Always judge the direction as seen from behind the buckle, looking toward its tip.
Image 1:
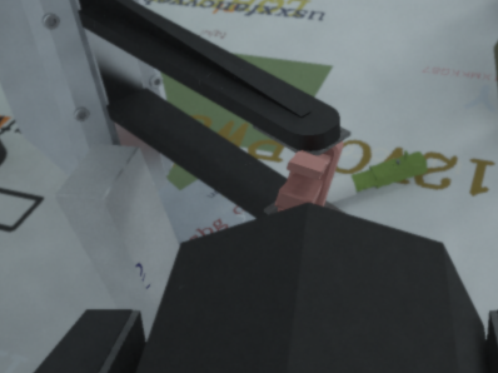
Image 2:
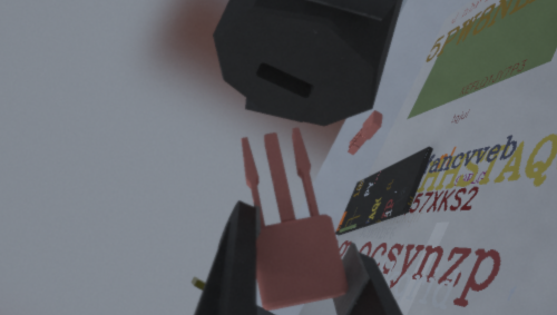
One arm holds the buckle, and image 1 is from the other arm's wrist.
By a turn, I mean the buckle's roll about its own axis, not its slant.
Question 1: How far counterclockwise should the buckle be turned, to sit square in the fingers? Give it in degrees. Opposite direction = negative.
-18
